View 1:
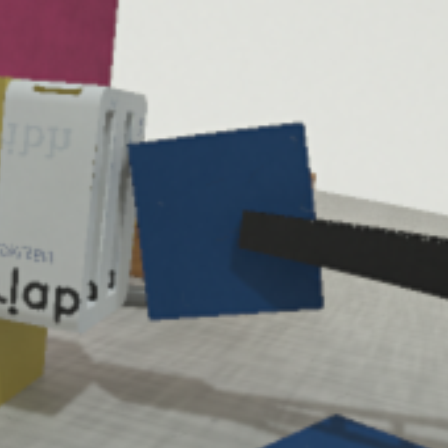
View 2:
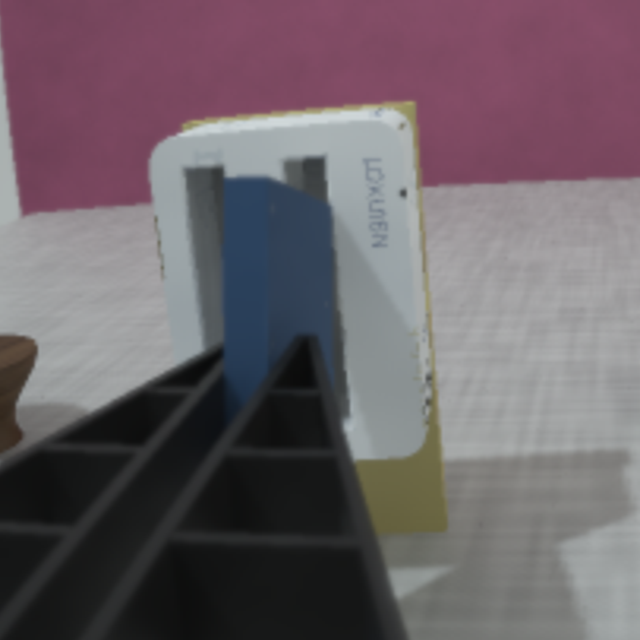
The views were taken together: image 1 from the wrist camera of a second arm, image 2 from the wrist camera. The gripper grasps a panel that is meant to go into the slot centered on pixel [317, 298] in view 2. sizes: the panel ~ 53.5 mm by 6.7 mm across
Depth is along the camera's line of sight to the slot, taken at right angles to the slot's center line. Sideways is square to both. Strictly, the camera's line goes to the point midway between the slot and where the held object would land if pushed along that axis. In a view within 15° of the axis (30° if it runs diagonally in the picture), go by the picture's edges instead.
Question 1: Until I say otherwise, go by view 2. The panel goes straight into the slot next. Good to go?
Not yet. Swing the panel's back end 9° right and 12° away from the camera, pivoting on its leading end. Twist it 3° counterclockwise, as seen from its back end. Shift the panel 4.3 mm left and 6.2 mm towards the camera. Then slide it straight in.
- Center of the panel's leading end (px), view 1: [141, 232]
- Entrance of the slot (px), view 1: [121, 204]
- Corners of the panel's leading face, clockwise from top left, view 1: [126, 143], [133, 145], [154, 317], [148, 321]
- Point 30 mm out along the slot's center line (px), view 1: [219, 218]
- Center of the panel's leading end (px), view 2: [316, 345]
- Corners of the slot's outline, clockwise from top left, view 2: [282, 161], [324, 157], [351, 427], [312, 429]
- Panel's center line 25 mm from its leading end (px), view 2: [287, 352]
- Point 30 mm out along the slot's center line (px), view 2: [290, 343]
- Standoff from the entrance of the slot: 7.0 mm
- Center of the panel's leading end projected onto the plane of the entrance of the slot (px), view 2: [321, 335]
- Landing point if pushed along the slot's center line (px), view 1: [118, 228]
